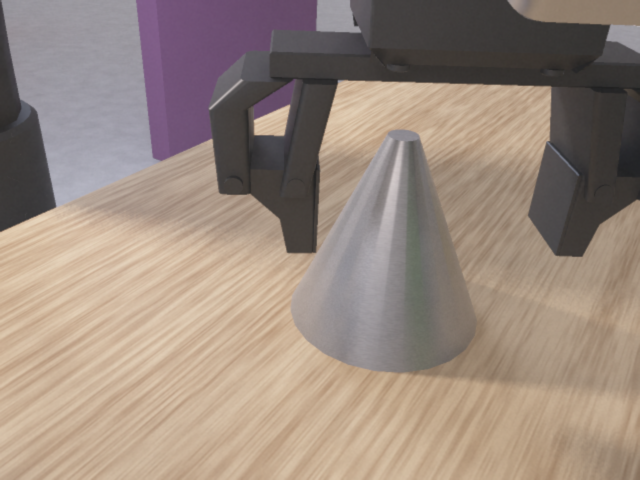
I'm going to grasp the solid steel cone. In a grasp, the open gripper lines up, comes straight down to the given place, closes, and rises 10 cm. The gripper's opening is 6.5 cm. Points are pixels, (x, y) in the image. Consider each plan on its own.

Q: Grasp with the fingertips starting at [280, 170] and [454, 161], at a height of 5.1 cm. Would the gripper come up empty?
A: Yes.

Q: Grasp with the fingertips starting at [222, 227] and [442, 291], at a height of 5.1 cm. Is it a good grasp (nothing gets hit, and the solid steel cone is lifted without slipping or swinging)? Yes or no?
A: No

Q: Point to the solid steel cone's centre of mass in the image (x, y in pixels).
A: [388, 263]
